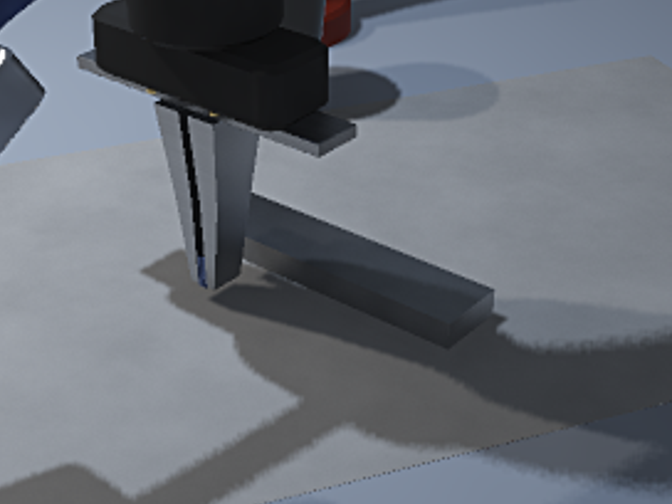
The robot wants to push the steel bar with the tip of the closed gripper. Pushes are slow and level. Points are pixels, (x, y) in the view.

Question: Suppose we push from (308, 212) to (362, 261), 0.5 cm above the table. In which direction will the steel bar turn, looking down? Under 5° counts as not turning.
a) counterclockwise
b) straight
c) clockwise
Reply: b
